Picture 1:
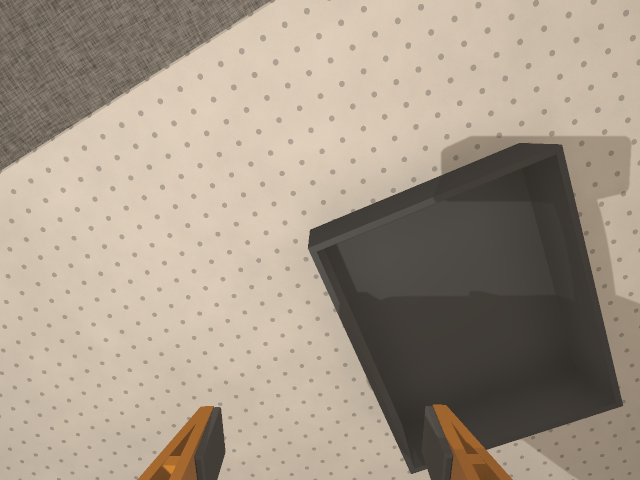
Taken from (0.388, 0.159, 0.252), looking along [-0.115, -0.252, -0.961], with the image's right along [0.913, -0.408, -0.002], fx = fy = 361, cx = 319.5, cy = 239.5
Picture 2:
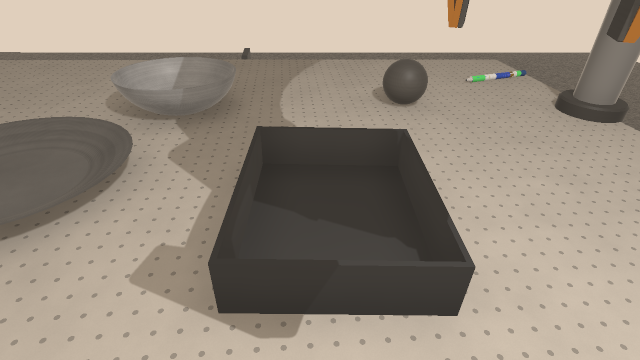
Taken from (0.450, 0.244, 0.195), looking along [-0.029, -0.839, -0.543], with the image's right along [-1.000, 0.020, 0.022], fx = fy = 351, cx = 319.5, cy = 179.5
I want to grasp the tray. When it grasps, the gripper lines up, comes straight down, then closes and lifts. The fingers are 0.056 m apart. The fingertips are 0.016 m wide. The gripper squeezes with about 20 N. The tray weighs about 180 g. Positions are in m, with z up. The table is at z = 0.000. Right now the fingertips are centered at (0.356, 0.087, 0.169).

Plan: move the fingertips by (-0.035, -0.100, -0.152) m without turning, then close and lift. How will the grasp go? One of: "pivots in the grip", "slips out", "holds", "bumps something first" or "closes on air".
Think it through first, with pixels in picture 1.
Open fingertips: (297, 386) and (370, 386)
Their height above the table: 0.017 m
Way in: a finger hits the tray at (378, 403).
Answer: bumps something first
